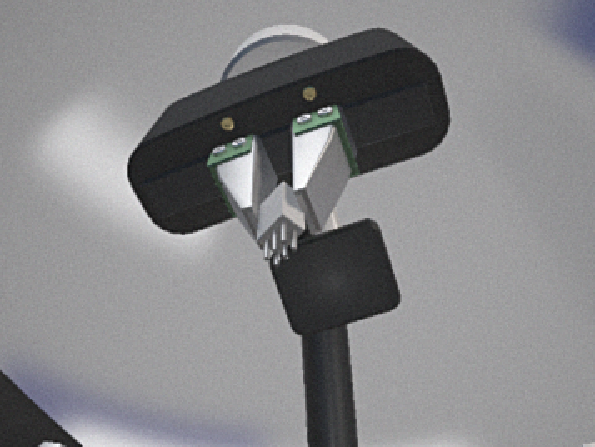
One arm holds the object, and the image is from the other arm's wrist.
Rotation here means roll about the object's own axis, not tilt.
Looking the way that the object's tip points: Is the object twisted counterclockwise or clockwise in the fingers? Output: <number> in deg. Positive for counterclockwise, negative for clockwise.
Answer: -29
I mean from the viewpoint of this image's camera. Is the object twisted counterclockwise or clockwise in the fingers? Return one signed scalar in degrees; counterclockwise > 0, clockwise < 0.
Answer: 29
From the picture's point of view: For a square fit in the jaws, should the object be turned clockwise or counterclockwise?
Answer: Clockwise
